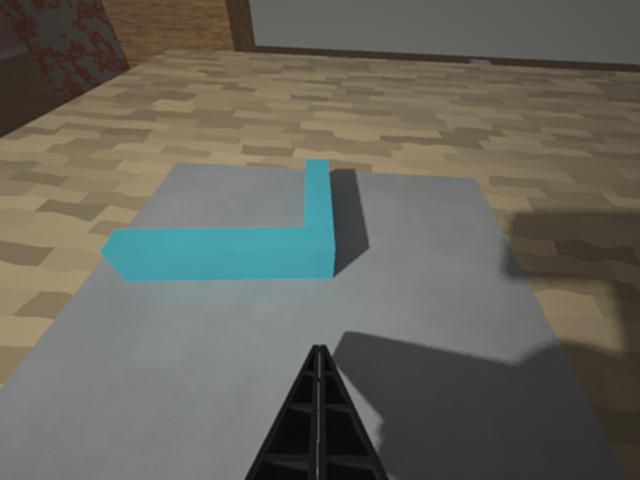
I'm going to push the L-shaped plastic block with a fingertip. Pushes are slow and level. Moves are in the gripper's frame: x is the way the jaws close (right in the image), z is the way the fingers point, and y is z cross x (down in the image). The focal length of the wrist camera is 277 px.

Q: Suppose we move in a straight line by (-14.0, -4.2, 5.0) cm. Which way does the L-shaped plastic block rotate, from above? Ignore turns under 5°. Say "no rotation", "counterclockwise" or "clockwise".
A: clockwise
